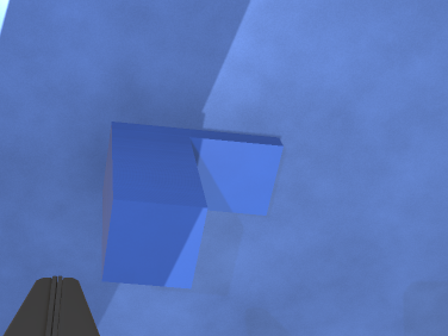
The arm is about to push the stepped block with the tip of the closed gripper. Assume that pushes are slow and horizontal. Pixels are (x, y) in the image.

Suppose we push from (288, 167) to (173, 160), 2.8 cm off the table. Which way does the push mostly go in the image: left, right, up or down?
left

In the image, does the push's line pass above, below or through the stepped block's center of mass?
Above it

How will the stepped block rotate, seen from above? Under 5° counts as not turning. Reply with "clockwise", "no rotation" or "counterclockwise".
counterclockwise
